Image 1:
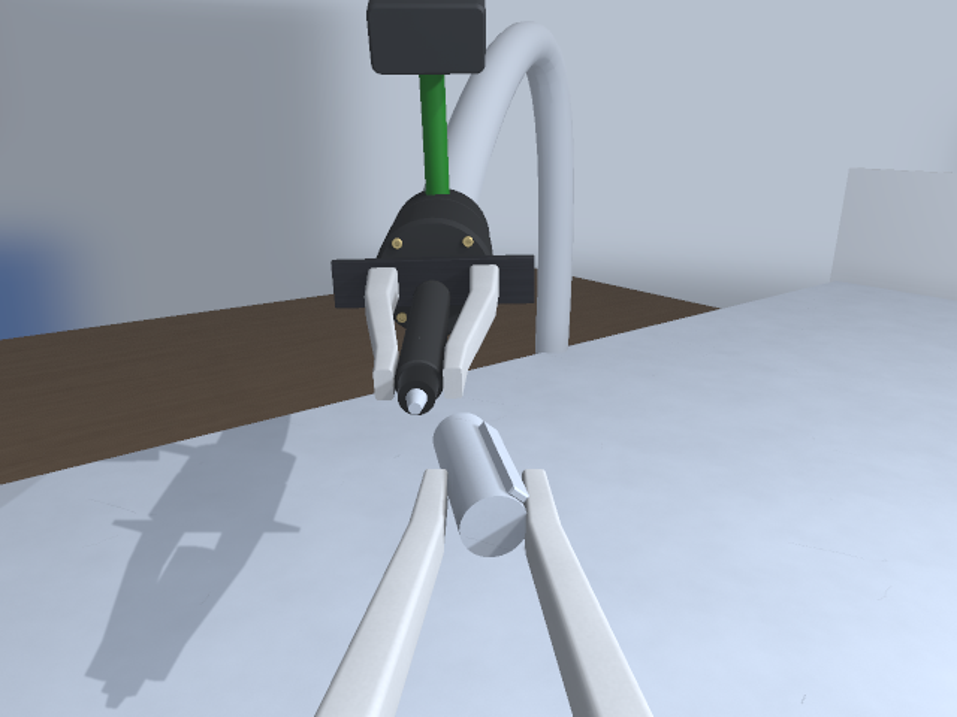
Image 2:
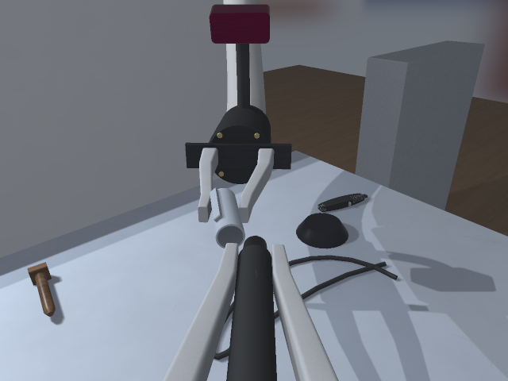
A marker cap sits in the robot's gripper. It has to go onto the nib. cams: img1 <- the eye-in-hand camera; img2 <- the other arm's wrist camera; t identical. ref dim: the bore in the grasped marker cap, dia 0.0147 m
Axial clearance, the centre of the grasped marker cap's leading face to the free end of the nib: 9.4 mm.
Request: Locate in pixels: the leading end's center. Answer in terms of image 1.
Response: [460, 438]

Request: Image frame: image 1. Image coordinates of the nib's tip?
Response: [414, 408]

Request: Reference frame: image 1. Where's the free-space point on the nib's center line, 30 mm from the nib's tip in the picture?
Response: [407, 457]

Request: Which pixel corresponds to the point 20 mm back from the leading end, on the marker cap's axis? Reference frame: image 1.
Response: [473, 470]

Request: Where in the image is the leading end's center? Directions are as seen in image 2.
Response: [230, 237]

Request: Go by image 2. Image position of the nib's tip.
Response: [255, 238]

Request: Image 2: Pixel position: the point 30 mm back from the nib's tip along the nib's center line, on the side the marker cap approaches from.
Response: [255, 212]

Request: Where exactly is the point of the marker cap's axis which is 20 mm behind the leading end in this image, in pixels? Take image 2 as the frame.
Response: [227, 219]

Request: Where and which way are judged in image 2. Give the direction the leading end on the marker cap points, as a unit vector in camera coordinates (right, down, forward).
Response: [0.16, 0.43, -0.89]

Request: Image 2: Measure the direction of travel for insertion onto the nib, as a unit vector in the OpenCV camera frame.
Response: [-0.02, 0.41, -0.91]

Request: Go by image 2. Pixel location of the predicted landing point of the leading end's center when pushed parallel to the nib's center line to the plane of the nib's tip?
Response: [229, 246]

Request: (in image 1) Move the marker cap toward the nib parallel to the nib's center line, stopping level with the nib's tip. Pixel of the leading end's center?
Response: [461, 423]

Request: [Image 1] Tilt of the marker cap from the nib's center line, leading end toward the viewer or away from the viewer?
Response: Away

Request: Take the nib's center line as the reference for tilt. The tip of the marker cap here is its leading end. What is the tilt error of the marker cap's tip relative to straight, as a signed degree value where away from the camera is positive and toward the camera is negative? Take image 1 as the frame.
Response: +2°

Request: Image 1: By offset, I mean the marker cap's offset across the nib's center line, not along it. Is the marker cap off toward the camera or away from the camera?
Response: away from the camera

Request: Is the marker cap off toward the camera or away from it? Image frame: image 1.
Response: away

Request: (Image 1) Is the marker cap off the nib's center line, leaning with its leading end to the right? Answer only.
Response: No

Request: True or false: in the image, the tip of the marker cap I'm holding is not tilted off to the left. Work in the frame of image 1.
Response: False

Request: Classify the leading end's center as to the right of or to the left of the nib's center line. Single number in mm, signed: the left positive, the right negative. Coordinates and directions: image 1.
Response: -14.6

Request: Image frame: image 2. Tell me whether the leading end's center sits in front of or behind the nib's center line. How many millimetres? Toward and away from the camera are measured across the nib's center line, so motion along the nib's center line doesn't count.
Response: Behind, 6.5 mm

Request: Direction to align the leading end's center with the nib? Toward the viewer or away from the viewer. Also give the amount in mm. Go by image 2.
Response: Toward, 6.5 mm
